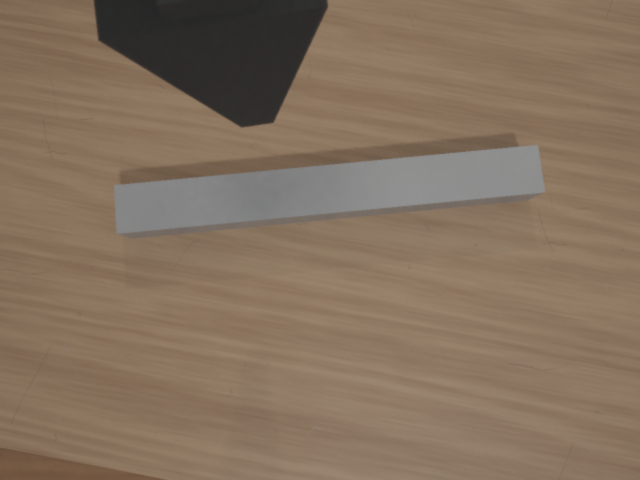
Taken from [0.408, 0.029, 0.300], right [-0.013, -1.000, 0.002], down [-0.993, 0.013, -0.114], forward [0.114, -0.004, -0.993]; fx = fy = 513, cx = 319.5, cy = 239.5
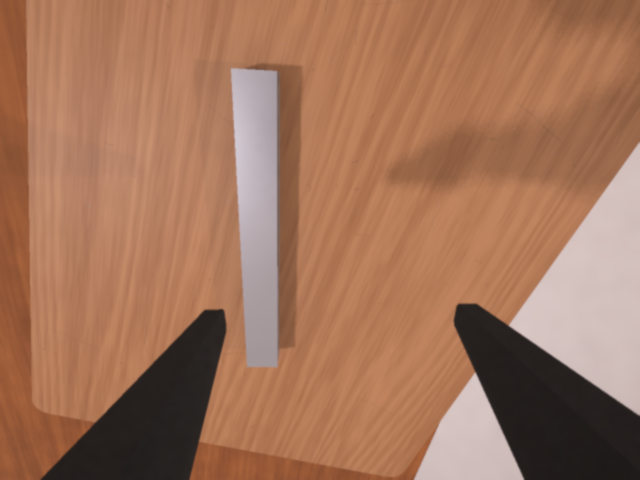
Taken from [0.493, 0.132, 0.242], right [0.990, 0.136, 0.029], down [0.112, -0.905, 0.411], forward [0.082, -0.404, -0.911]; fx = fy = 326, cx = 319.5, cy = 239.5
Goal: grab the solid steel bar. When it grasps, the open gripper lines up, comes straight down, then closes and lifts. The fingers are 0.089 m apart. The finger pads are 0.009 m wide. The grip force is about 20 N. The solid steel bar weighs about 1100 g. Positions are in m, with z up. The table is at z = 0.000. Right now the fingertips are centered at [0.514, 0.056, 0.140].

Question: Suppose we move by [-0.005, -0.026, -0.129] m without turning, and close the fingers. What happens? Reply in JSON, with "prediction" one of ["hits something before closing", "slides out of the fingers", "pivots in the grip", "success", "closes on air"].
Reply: {"prediction": "hits something before closing"}

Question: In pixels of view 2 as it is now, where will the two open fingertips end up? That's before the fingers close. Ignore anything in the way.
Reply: [257, 240] and [372, 237]

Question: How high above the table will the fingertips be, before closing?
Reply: 0.011 m

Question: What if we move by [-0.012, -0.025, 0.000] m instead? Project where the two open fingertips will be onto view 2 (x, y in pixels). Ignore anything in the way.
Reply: [194, 363] and [409, 358]

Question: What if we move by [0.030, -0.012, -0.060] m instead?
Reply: [302, 274] and [456, 270]

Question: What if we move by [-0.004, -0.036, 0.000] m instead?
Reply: [213, 385] and [420, 379]

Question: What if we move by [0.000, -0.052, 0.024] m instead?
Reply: [208, 467] and [439, 459]

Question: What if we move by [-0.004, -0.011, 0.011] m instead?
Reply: [206, 360] and [447, 354]

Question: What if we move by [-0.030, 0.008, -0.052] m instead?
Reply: [190, 237] and [363, 234]

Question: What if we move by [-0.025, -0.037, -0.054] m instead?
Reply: [203, 307] and [357, 303]

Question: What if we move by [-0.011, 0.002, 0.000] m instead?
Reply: [195, 311] and [428, 306]
